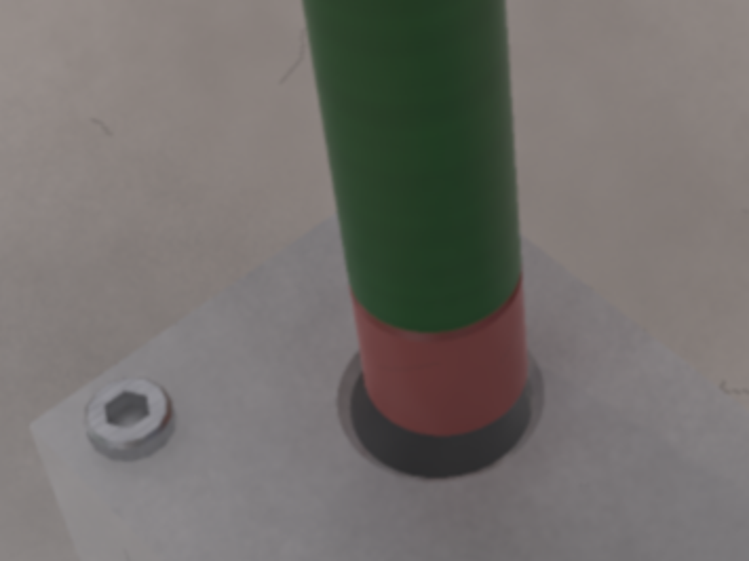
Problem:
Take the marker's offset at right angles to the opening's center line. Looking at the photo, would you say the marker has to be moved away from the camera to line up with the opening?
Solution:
No
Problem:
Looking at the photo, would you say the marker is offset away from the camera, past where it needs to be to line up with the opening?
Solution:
Yes
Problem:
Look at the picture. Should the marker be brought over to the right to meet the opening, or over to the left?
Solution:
left
